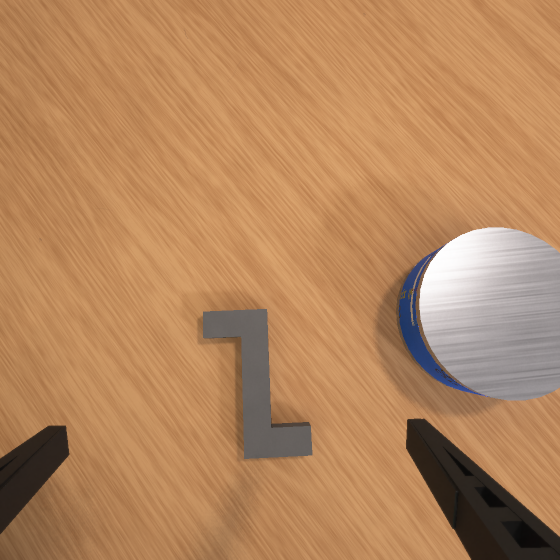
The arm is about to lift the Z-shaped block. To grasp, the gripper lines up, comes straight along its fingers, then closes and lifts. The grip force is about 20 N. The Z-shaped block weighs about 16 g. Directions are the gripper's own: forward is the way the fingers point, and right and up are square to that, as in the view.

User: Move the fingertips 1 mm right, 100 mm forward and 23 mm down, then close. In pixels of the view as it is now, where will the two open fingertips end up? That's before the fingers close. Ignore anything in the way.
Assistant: [176, 368] and [339, 366]

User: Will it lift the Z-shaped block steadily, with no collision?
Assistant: Yes.

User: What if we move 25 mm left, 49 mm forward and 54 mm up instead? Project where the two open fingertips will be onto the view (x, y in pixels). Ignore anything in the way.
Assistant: [58, 228] and [300, 225]

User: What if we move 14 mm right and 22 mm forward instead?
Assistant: [150, 397] and [424, 393]

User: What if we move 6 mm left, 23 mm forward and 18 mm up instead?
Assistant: [81, 344] and [363, 339]

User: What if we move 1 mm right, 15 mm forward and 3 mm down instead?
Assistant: [99, 419] and [390, 413]

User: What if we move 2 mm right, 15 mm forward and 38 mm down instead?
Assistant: [113, 521] and [390, 514]

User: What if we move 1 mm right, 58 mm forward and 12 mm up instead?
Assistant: [146, 330] and [361, 327]

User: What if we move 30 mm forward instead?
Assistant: [116, 387] and [375, 383]
